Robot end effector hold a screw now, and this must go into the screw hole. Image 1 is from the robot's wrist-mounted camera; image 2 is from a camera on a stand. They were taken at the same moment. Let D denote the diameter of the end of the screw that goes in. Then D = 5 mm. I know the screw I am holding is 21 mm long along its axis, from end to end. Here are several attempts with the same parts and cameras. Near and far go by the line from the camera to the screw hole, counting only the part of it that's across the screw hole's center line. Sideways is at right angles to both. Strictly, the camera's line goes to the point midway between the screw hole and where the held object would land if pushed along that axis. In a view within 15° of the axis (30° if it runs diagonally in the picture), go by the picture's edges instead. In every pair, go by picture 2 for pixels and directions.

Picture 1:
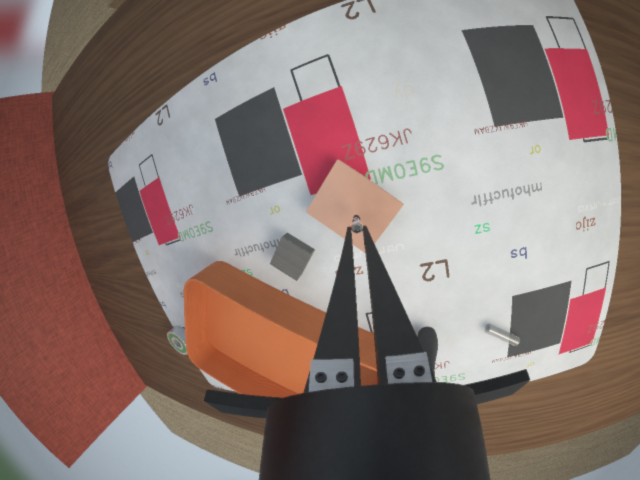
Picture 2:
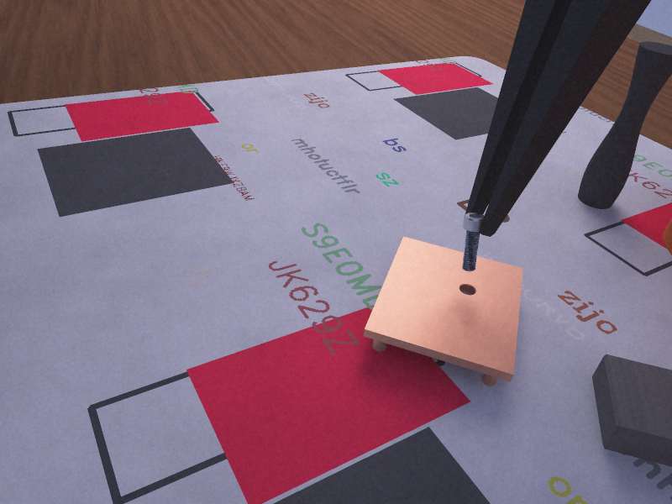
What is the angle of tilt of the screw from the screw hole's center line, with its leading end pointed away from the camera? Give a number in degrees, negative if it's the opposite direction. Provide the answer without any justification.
-9
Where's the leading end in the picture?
(468, 268)
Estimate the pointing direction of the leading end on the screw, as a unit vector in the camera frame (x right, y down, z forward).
[-0.01, 0.90, 0.43]

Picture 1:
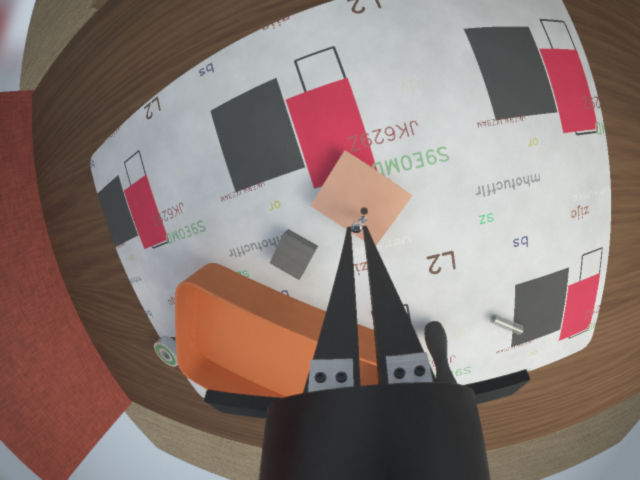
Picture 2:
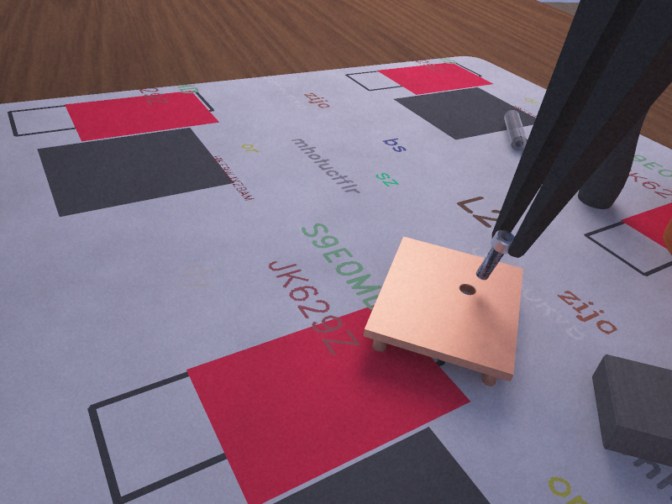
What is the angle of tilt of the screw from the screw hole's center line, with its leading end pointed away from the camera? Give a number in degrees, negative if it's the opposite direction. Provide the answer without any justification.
6
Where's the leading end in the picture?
(481, 275)
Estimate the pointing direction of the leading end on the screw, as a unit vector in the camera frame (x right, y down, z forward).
[-0.22, 0.66, 0.72]

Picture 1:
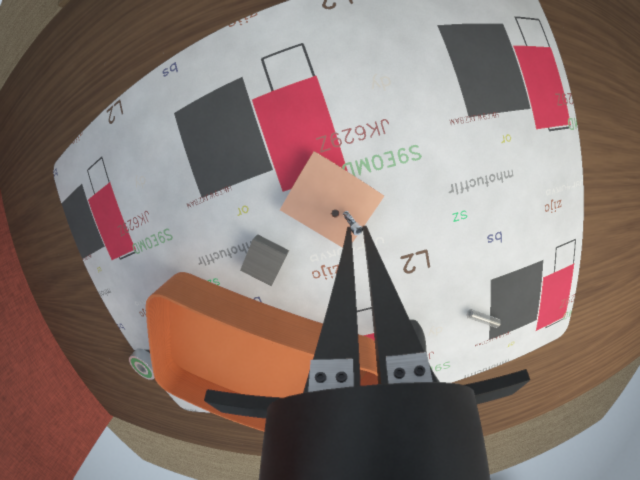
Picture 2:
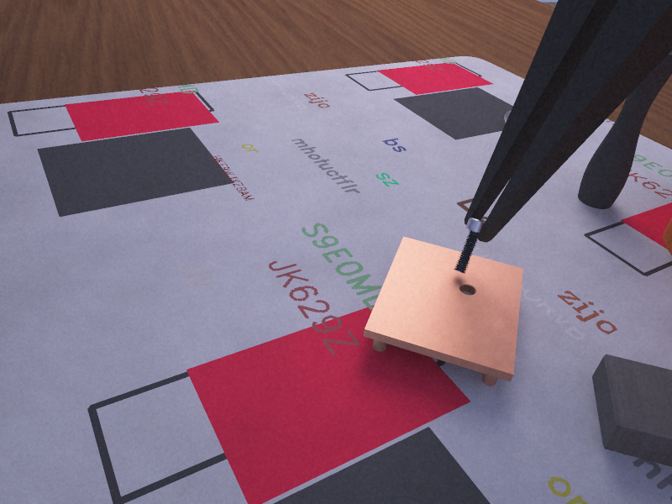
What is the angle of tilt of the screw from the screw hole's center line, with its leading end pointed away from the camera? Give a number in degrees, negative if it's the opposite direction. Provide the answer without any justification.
-33
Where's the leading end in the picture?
(459, 271)
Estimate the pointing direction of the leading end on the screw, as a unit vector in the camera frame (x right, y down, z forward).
[-0.34, 0.94, 0.11]

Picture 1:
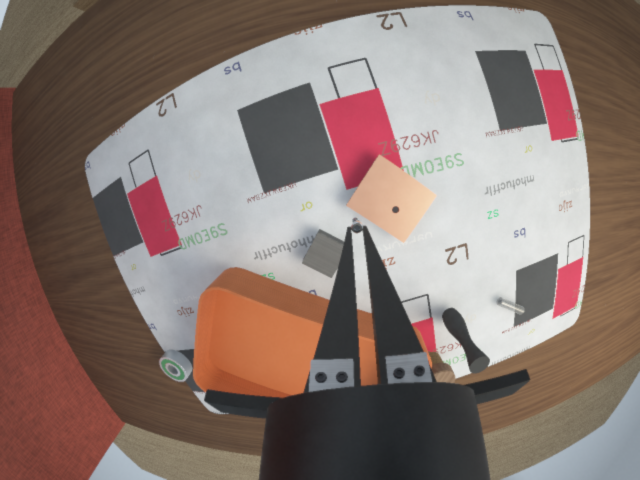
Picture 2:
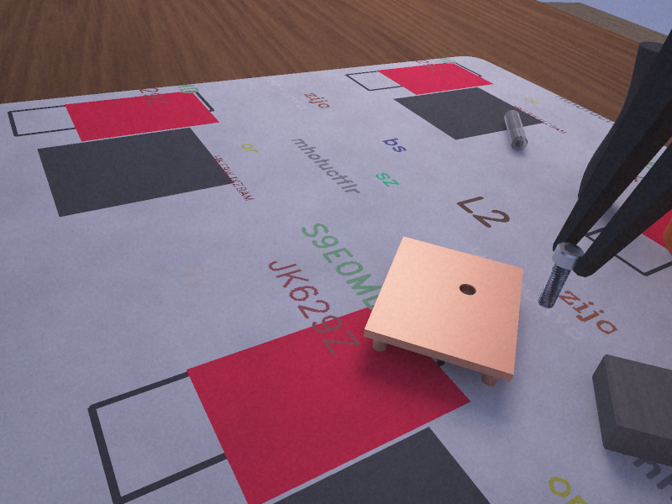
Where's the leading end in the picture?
(545, 303)
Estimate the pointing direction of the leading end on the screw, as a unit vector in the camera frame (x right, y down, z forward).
[-0.12, 0.79, 0.60]
